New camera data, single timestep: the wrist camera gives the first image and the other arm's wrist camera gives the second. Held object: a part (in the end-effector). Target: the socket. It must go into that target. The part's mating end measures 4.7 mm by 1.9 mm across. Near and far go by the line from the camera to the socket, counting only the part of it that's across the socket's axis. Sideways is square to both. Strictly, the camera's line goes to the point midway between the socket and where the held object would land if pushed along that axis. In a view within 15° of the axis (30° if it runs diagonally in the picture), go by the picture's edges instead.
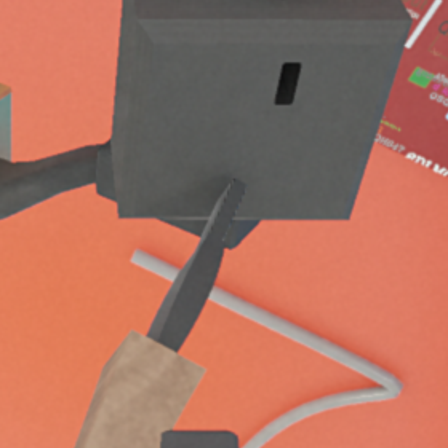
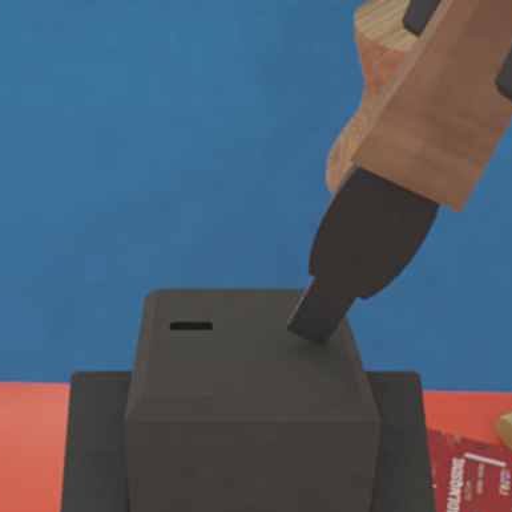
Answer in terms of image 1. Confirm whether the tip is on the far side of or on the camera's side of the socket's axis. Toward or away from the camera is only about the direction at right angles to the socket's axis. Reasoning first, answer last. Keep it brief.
Image 1: tip at [233, 192], socket at [287, 84]
Image 2: tip at [307, 332], socket at [191, 326]
Let g be the gap along the axis, d the offset away from image 1's camera, and s the offset to the right in image 1
s ≈ -8.6 mm
In image 1 it looks 8.7 mm out along the axis: 0.52 g + 0.85 d + 0.06 s = 8.7
In image 2 it looks -0.9 mm out along the axis: 0.88 g + 0.18 d + 0.44 s = -0.9
Solving: g = 1.2 mm, d = 10.1 mm
Answer: Far side
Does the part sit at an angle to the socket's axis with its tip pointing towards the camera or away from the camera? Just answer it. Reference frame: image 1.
Towards
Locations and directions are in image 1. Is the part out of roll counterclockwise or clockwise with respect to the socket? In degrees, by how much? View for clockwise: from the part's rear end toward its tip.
17° clockwise
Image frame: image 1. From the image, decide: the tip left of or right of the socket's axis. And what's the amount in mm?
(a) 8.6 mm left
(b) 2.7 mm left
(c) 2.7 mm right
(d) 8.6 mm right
a
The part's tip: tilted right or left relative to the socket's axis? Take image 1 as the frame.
Right
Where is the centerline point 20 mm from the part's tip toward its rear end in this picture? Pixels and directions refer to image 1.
[171, 327]
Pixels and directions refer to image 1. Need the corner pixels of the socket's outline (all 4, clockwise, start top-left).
[282, 62], [302, 62], [292, 105], [273, 105]
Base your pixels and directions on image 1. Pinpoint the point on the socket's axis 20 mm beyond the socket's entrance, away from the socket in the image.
[326, 194]
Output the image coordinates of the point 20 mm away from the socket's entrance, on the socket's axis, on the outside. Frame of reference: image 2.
[188, 151]
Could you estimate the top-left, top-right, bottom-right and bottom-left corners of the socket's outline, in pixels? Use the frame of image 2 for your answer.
[170, 321], [212, 321], [212, 330], [169, 330]
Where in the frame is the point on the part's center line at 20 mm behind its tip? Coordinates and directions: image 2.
[386, 203]
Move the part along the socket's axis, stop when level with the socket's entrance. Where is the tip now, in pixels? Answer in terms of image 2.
[306, 342]
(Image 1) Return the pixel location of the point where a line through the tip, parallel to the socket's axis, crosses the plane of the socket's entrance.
[231, 186]
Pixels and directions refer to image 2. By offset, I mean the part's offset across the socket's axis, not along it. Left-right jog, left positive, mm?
12.9 mm
